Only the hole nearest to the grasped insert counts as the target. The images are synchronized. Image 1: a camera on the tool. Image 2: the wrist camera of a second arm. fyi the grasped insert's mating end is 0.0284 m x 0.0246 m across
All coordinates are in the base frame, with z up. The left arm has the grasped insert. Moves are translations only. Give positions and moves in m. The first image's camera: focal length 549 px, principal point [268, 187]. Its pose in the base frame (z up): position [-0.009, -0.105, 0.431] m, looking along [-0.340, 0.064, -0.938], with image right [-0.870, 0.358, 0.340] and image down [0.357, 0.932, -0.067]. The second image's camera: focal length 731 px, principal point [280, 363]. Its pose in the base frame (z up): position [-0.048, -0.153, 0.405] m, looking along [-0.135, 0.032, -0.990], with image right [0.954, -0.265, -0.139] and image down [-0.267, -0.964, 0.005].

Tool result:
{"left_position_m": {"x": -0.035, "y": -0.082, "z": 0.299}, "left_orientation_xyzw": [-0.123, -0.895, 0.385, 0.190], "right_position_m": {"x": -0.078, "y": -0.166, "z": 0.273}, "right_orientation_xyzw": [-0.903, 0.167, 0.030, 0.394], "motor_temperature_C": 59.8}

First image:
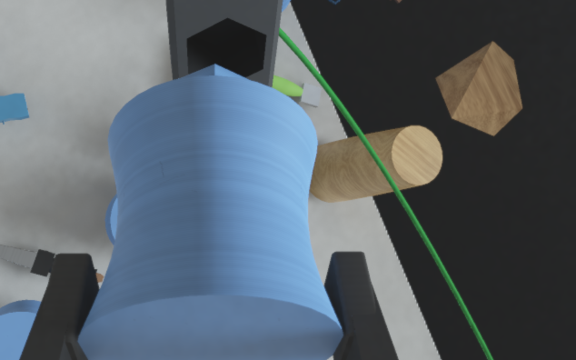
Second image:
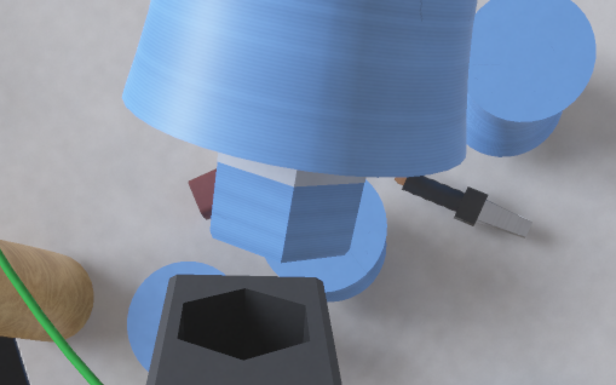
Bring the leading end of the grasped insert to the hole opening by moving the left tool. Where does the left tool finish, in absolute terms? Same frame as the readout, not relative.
{"x": -0.047, "y": -0.095, "z": 0.290}
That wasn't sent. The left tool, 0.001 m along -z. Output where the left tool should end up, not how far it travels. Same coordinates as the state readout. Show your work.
Now at {"x": -0.035, "y": -0.082, "z": 0.299}
Move by {"x": 0.000, "y": 0.000, "z": -0.001}
x: -0.035 + 0.000 = -0.035
y: -0.082 + 0.000 = -0.082
z: 0.299 - 0.001 = 0.298
So: {"x": -0.035, "y": -0.082, "z": 0.298}
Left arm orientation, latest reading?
[-0.123, -0.895, 0.385, 0.190]
